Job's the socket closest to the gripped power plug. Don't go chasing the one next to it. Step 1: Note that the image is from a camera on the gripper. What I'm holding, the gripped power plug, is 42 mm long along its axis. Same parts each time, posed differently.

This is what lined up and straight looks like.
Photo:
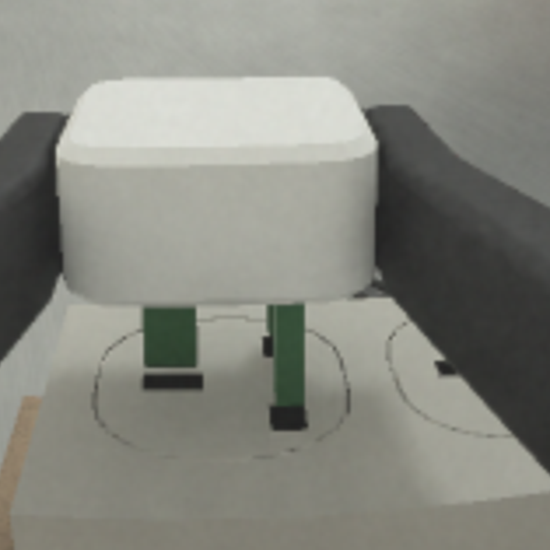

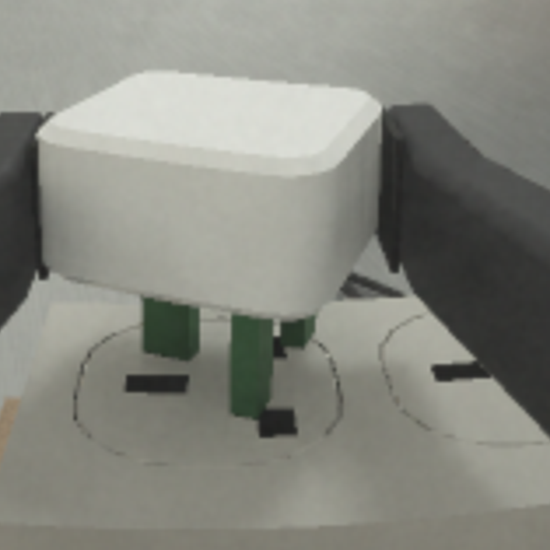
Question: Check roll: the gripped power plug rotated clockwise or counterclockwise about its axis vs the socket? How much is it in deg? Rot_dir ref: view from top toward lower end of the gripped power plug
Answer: clockwise, 22°
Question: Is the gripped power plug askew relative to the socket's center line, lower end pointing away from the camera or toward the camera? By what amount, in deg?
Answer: 0°
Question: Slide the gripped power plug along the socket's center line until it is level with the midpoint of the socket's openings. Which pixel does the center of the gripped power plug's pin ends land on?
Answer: x=216, y=364

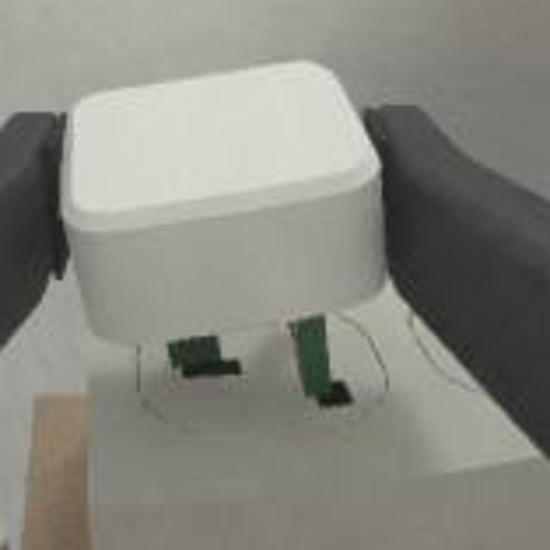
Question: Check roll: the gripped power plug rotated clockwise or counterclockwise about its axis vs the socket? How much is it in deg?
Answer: 0°
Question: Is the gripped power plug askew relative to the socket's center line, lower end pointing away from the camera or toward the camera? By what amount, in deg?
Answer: away, 12°
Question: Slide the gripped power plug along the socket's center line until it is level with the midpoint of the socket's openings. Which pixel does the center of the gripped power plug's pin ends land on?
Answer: x=243, y=362

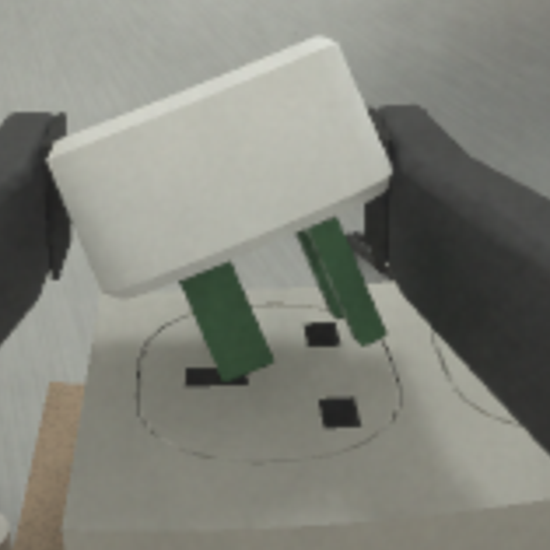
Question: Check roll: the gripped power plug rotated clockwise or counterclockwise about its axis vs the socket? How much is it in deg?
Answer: counterclockwise, 5°
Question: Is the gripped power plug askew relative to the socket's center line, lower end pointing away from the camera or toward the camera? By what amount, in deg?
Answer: toward, 18°
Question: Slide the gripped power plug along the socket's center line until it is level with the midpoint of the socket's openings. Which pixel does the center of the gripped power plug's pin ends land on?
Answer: x=296, y=383

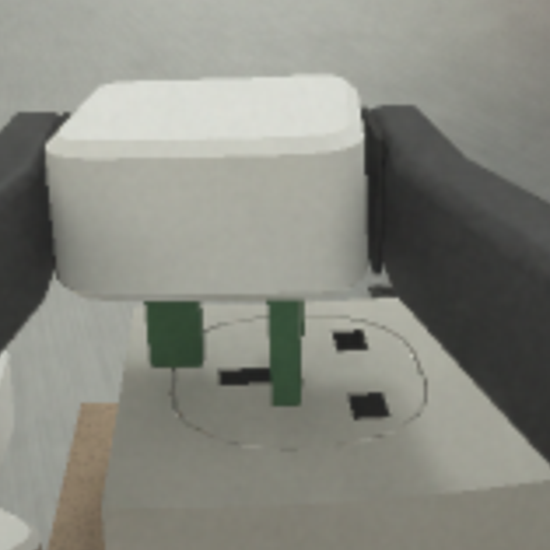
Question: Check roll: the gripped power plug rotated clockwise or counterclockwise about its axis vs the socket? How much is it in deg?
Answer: clockwise, 6°
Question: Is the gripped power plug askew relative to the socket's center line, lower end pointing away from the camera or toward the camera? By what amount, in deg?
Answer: 0°
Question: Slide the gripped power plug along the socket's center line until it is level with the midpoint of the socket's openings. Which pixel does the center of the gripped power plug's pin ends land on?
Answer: x=227, y=380

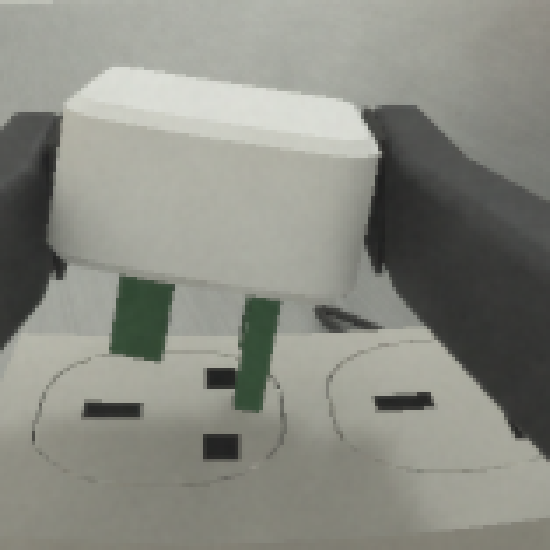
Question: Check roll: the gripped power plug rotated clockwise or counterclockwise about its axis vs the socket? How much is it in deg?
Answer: clockwise, 3°
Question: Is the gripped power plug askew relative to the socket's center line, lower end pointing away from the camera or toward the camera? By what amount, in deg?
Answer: toward, 4°
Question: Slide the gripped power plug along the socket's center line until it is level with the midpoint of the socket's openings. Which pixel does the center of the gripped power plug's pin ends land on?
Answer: x=188, y=422

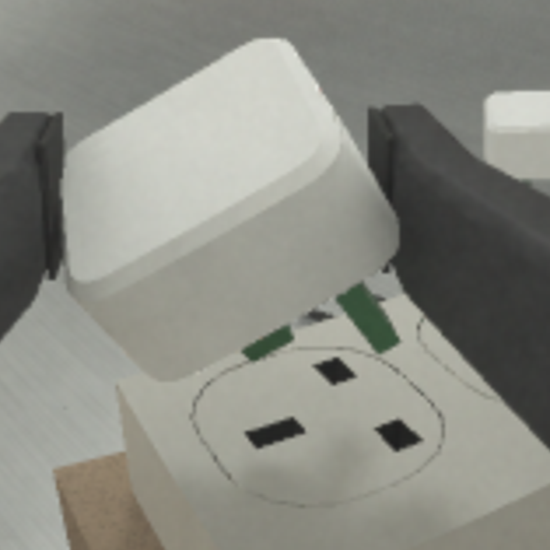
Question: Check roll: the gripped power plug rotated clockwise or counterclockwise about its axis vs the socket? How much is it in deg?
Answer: clockwise, 15°
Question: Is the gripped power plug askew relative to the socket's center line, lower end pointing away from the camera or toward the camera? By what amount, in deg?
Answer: away, 15°
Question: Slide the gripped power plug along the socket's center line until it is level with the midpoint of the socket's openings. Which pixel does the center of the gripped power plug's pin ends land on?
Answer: x=316, y=419

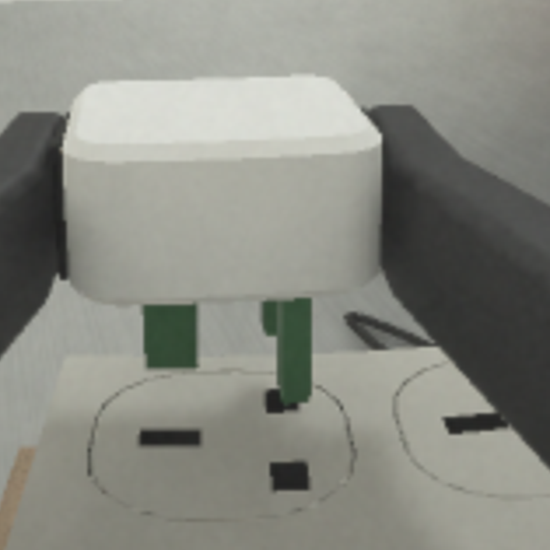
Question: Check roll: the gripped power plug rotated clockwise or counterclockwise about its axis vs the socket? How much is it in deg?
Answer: counterclockwise, 4°
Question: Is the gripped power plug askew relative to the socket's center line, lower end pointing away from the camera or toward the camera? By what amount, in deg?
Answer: away, 1°
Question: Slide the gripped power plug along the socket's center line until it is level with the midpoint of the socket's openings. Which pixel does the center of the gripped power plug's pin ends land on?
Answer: x=222, y=412
